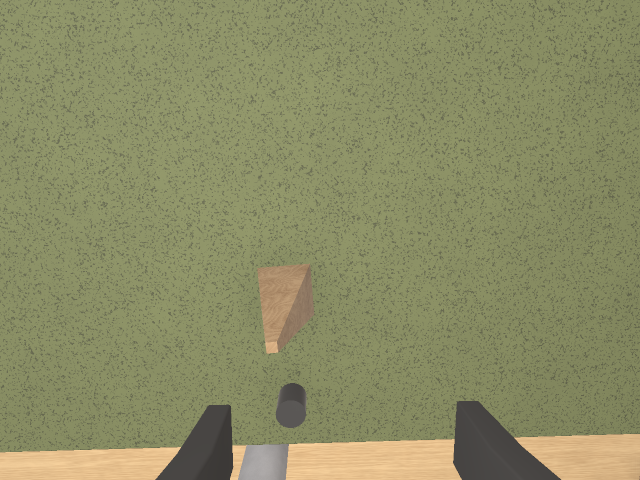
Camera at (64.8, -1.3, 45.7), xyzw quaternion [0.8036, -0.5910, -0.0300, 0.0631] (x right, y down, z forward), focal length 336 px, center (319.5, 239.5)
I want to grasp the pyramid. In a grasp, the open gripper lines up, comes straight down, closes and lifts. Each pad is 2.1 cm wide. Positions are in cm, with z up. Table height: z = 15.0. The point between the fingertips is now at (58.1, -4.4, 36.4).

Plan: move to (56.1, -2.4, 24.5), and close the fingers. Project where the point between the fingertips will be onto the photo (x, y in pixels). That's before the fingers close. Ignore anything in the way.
(288, 325)

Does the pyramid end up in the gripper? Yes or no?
Yes

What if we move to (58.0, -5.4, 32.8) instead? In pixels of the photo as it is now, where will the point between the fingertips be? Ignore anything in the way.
(357, 382)

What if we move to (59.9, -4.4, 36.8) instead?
(365, 391)

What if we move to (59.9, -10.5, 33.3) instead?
(495, 380)

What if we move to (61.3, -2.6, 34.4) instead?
(318, 302)
